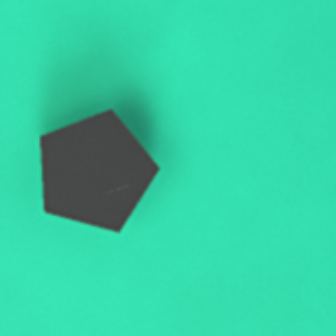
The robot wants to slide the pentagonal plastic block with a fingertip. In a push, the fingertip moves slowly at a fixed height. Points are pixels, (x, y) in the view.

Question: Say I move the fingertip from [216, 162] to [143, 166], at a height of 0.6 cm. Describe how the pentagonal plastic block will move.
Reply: It slides along with almost no turn.
